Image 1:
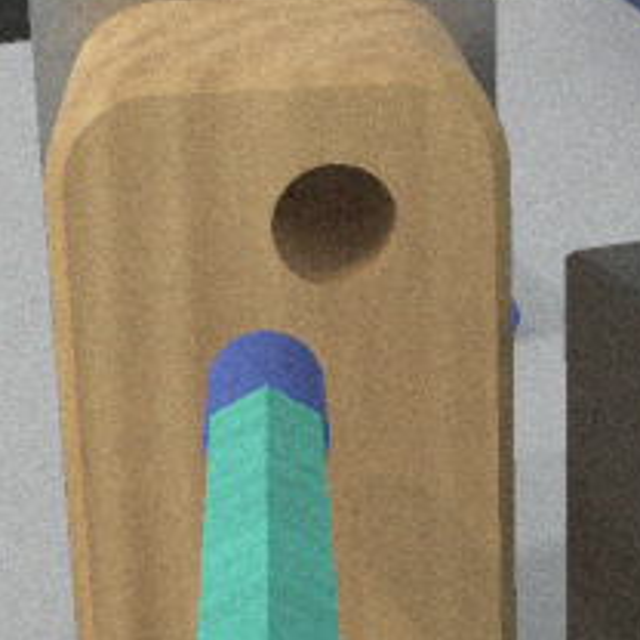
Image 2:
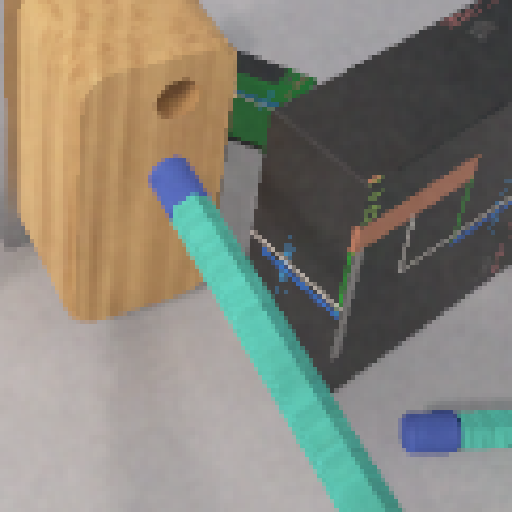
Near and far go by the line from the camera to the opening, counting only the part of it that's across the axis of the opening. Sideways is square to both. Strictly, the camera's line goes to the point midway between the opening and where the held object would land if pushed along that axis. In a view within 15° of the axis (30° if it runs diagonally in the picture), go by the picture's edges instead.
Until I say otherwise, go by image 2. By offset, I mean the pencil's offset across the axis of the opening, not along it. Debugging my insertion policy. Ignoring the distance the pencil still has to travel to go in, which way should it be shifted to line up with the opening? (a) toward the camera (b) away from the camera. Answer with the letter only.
a
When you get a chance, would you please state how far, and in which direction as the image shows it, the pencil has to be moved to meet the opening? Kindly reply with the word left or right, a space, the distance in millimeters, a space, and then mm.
right 8.9 mm
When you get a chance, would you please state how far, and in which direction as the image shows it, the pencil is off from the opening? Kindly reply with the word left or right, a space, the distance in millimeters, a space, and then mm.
left 8.9 mm
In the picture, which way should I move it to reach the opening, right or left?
right
